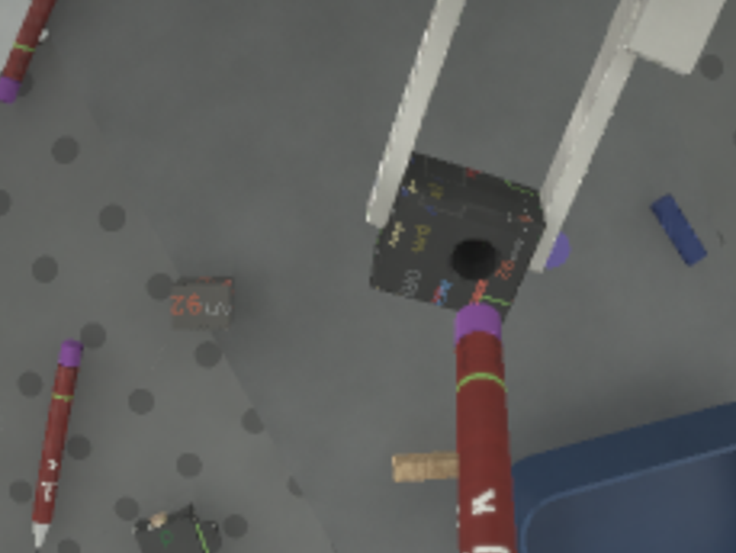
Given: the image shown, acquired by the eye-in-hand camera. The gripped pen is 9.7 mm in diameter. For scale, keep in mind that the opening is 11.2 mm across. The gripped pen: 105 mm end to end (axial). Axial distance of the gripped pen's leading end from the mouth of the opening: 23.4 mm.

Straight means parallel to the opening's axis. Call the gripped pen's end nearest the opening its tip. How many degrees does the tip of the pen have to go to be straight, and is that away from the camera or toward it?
6.7°, away from the camera

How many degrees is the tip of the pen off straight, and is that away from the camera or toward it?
6.7°, toward the camera

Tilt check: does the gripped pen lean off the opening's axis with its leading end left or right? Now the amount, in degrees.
right, 0.6°

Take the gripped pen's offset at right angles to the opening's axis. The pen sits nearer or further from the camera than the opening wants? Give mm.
Further, 1.6 mm.

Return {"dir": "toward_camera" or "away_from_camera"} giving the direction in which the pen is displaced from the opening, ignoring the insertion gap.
{"dir": "away_from_camera"}

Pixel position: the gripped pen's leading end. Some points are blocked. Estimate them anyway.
[477, 318]

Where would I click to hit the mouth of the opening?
[475, 262]

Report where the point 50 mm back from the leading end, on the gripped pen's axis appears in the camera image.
[485, 492]

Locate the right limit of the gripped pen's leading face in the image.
[495, 317]

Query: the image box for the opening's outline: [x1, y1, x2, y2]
[451, 240, 499, 282]

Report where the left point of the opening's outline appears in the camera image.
[451, 263]

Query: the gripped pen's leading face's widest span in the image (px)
36 px

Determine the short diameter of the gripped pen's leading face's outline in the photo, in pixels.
28 px

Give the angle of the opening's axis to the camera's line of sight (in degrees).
27.4°

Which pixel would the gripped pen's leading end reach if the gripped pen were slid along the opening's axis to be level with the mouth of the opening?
[474, 268]

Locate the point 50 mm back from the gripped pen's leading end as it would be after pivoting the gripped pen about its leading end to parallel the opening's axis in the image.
[486, 468]

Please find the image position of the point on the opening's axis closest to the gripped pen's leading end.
[478, 311]

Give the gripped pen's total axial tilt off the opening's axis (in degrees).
6.8°
